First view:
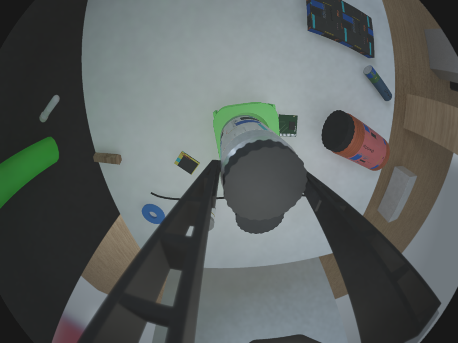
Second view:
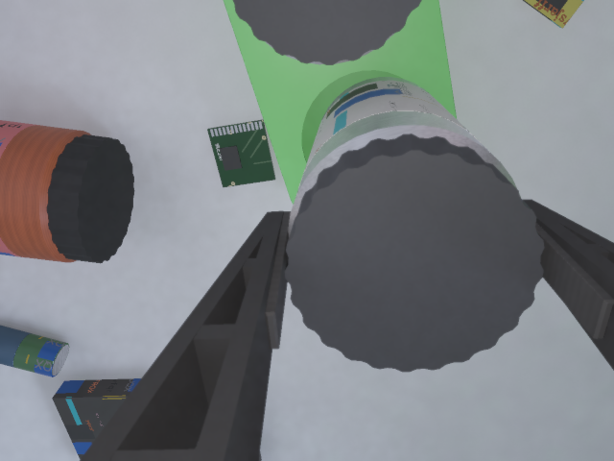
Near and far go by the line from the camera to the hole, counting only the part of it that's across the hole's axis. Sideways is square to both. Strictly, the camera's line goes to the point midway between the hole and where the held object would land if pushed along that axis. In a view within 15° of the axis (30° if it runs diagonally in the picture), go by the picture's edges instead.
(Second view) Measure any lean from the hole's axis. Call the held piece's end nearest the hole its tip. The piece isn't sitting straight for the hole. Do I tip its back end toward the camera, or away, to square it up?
Away
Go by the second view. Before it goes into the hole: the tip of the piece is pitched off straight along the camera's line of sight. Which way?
Away from the lens
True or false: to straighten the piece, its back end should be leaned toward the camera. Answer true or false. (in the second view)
false
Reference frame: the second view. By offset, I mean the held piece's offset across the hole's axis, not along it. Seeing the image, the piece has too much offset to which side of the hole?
The right
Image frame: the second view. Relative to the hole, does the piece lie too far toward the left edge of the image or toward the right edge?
It lies too far toward the right edge.
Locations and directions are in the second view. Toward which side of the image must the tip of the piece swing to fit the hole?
Left
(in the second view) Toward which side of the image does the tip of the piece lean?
Right
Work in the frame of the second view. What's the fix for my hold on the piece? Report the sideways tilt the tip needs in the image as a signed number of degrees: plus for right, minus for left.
-2°
